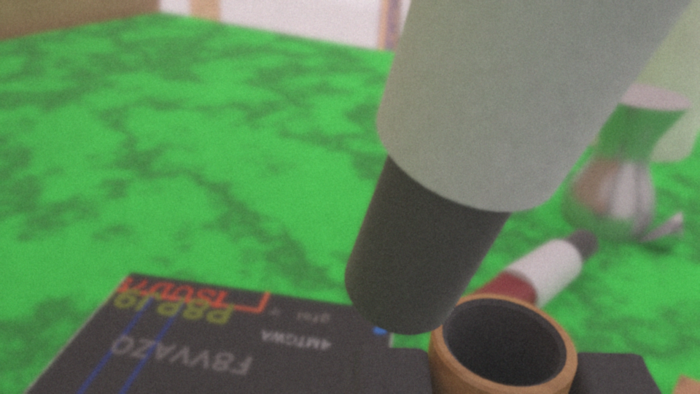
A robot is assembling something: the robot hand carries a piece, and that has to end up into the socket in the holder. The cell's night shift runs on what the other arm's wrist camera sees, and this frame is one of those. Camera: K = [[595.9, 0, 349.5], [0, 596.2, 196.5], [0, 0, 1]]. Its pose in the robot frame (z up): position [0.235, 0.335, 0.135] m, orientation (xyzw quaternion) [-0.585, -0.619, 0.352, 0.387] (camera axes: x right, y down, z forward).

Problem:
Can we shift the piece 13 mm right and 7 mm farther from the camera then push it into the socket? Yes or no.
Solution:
No. Swing the piece's back end 13° left and 9° farther from the camera, pivoting on its tip. Then make that move, and push it straight in.
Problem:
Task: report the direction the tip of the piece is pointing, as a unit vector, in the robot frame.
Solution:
[-0.27, -0.18, -0.95]
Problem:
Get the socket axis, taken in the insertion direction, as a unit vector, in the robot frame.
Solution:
[-0.07, 0.01, -1.00]
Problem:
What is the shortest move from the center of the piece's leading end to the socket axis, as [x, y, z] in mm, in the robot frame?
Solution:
[-3.0, 14.3, 0.3]
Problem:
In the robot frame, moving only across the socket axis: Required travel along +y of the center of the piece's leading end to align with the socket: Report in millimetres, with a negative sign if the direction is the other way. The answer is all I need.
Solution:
14
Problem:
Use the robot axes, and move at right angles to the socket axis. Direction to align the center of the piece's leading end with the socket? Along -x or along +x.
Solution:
-x
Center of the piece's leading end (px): [397, 289]
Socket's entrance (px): [503, 338]
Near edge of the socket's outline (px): [500, 380]
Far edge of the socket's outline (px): [506, 303]
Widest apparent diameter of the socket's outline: 118 px
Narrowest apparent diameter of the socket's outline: 75 px
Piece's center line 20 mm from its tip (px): [462, 154]
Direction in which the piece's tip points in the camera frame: [-0.24, 0.71, 0.67]
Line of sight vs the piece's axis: 42°
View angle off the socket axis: 49°
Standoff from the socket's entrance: 9 mm
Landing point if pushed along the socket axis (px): [389, 350]
